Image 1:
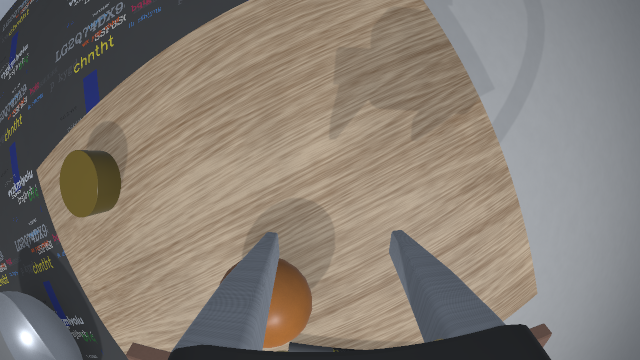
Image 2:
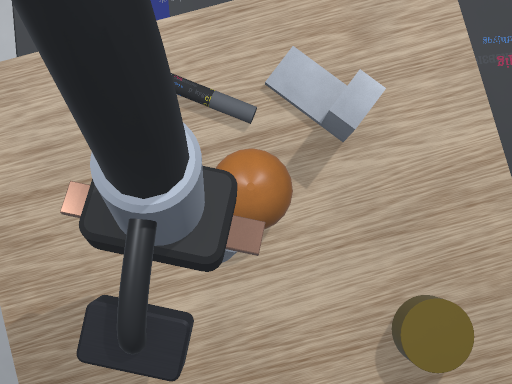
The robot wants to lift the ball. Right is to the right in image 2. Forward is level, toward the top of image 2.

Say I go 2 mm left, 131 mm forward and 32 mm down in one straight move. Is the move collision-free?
Yes
